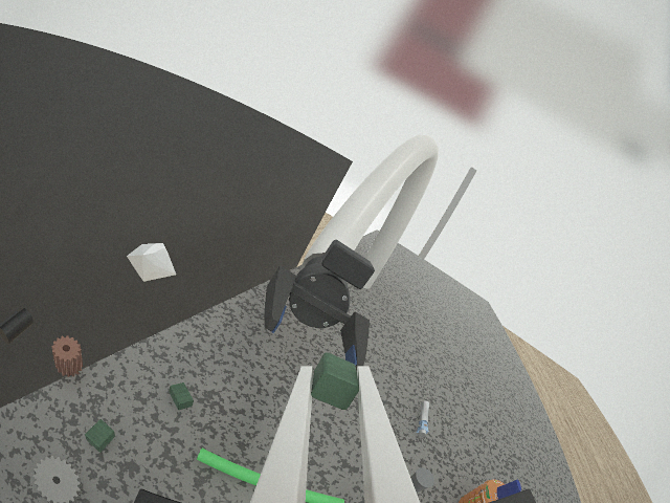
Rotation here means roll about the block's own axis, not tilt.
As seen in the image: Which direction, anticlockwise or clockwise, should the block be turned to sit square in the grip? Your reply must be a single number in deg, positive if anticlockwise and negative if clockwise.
27
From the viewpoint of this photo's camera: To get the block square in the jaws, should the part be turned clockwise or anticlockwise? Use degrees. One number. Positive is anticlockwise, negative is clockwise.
27
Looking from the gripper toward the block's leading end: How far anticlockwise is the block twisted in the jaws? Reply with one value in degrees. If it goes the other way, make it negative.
-27
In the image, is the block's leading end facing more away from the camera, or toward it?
Away
